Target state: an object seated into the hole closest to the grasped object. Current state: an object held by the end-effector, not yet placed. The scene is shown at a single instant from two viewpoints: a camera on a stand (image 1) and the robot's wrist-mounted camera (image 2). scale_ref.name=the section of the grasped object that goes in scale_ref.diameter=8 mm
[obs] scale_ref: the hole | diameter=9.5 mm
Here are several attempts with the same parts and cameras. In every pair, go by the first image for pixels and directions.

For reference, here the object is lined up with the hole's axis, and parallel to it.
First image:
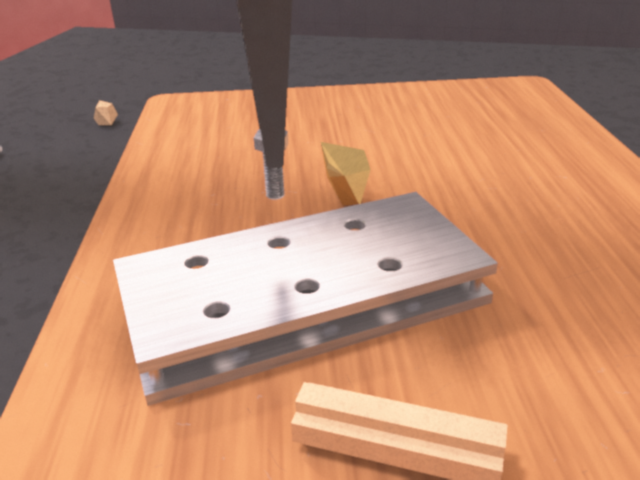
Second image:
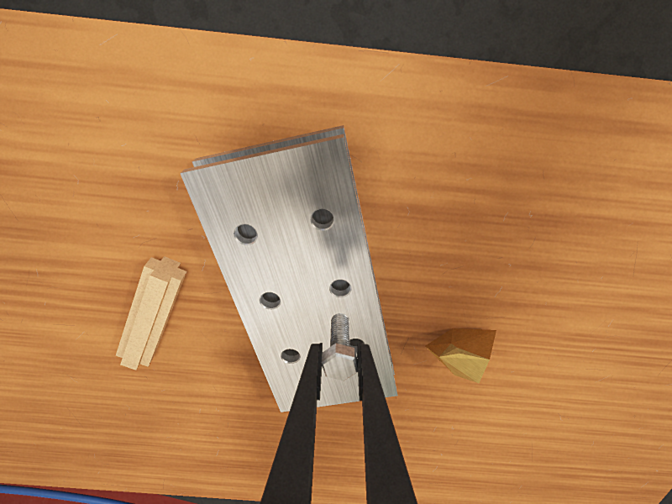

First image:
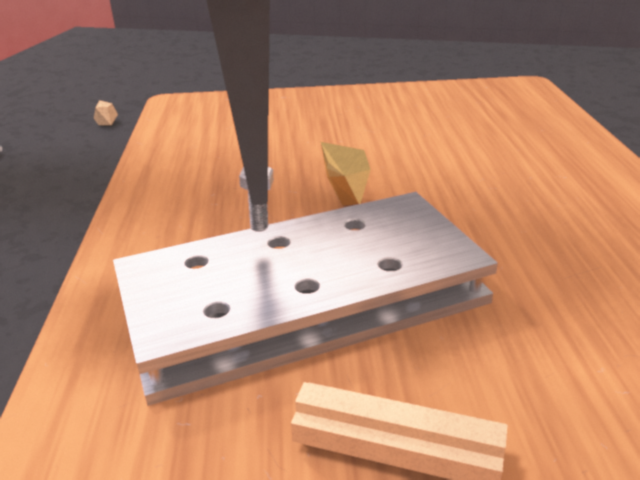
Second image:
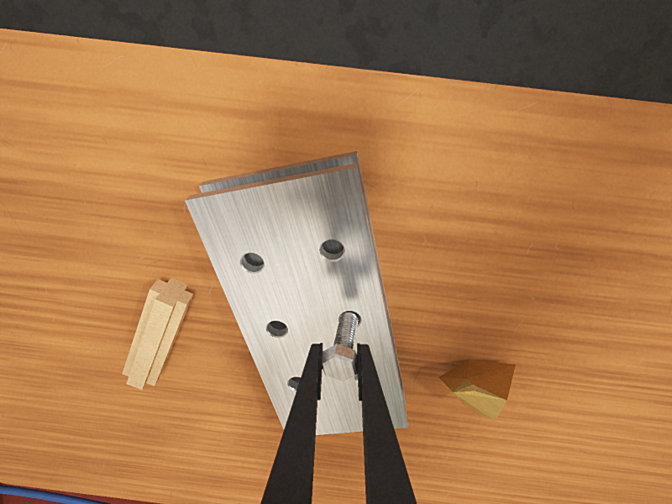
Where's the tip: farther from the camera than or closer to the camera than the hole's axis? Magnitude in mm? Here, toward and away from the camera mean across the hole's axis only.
closer, 0.7 mm
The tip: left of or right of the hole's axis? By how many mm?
left, 7.8 mm
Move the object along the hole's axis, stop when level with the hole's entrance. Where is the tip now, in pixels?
(261, 244)
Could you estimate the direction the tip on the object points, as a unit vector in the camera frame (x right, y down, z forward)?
[-0.01, 0.79, 0.61]
